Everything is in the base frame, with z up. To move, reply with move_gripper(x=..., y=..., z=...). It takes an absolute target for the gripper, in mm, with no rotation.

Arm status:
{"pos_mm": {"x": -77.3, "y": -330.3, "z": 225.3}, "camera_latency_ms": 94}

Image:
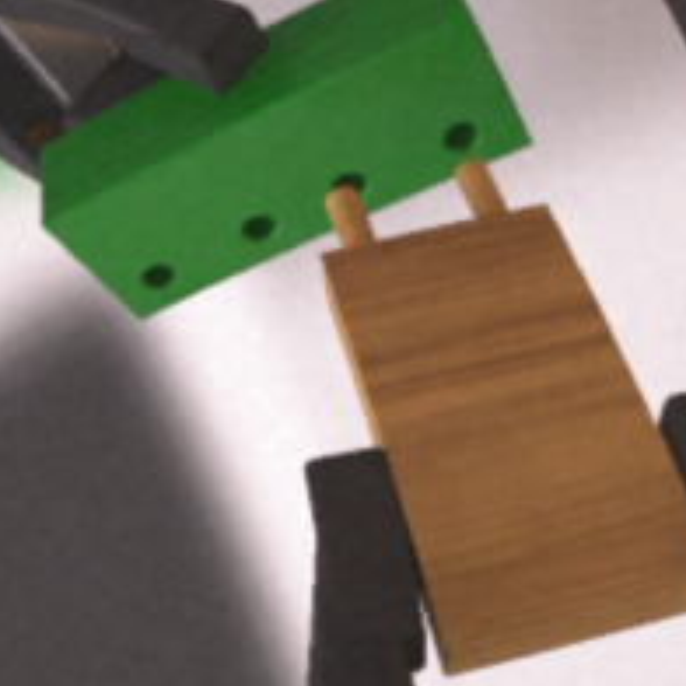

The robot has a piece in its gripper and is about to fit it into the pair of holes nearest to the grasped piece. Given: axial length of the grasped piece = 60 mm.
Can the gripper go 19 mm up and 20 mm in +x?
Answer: move_gripper(x=-57.3, y=-330.3, z=244.3)
